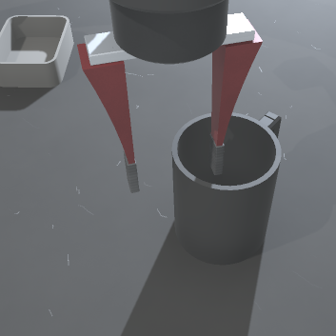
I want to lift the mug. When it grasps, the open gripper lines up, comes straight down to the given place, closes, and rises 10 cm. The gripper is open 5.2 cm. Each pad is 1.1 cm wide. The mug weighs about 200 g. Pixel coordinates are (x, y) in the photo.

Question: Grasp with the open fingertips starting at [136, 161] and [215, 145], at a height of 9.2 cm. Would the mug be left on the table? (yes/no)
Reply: yes
